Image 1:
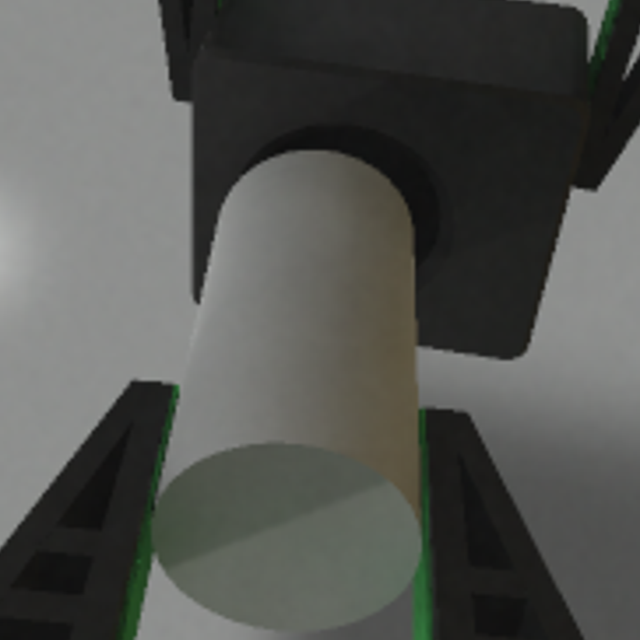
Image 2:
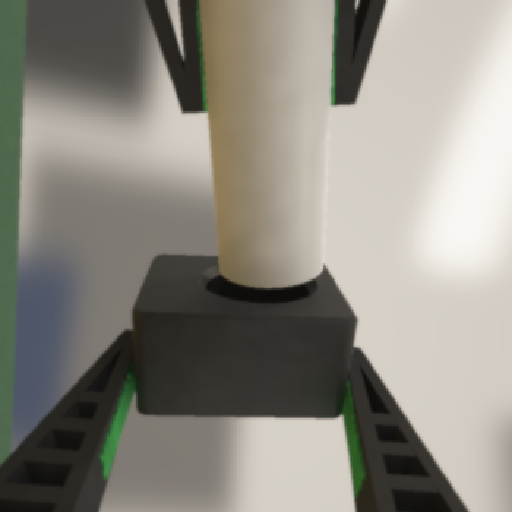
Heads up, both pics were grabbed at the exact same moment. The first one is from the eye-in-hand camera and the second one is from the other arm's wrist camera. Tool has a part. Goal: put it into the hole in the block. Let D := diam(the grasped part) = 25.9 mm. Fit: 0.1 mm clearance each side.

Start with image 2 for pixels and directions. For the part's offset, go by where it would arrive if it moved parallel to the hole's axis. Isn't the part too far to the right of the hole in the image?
Yes
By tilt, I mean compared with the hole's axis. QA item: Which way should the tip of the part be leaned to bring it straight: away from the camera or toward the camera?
The tip should be leaned 5.1° toward the camera.
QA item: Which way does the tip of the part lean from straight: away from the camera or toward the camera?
The tip leans 5.1° away from the camera.
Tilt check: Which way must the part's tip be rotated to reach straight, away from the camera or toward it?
The tip must be rotated 5.1° toward the camera.
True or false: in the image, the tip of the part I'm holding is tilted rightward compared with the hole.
True
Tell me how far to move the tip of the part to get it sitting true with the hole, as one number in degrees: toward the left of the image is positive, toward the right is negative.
5.3°
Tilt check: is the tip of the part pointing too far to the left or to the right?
right
